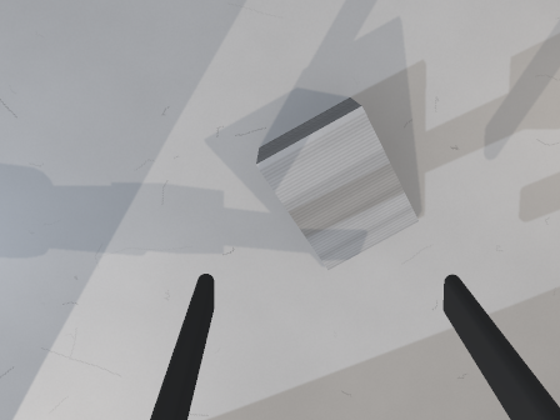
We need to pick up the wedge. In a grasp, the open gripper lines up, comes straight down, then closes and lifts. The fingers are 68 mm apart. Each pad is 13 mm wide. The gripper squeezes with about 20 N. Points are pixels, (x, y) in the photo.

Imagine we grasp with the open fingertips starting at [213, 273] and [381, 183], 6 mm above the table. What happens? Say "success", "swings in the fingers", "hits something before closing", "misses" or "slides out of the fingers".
hits something before closing
